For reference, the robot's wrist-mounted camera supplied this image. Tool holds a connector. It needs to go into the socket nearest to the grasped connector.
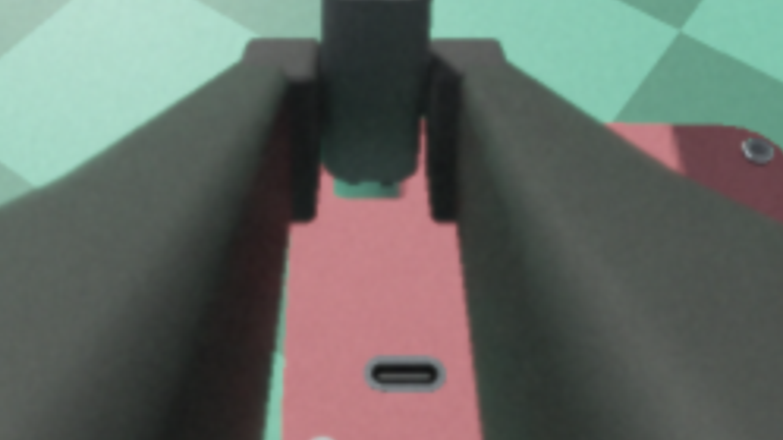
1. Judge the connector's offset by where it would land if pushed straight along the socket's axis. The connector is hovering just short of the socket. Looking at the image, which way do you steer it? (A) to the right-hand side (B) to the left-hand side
A

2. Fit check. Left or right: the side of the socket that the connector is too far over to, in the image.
Left

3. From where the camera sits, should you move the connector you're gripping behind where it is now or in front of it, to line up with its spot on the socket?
In front

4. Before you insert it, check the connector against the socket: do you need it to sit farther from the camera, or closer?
Closer

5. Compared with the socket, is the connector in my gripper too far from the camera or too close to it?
It's too far from the camera.
